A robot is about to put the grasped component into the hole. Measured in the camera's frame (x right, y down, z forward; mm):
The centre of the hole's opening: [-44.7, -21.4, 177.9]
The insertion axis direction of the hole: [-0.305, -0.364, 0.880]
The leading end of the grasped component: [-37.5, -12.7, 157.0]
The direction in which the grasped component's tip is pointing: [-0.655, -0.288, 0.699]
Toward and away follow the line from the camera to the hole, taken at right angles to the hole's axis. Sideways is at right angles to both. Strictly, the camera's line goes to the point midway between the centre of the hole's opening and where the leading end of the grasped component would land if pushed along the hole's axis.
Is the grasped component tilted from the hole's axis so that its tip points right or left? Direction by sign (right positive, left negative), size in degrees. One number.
-23

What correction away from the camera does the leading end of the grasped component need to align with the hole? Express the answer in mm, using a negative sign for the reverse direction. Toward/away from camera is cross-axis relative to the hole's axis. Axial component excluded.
0.0

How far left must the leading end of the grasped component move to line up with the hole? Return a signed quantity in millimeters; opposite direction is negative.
-0.1
